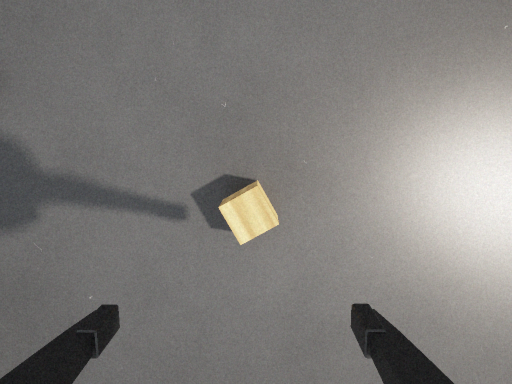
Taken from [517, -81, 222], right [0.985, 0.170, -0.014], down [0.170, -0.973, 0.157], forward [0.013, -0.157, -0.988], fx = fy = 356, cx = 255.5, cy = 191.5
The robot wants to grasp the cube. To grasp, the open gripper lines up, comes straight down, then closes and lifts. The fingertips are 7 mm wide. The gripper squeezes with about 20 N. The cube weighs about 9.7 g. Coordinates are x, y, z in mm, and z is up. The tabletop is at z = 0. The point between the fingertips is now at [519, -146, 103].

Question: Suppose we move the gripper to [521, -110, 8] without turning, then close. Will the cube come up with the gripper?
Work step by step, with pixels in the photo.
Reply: Open fingertips: [191, 185] and [327, 184]
Their height above the table: 8 mm
Way in: clear.
The fingers overlap it by 17 mm from their tips.
They only catch its edge, so the first finger pushes it aside.
Answer: No
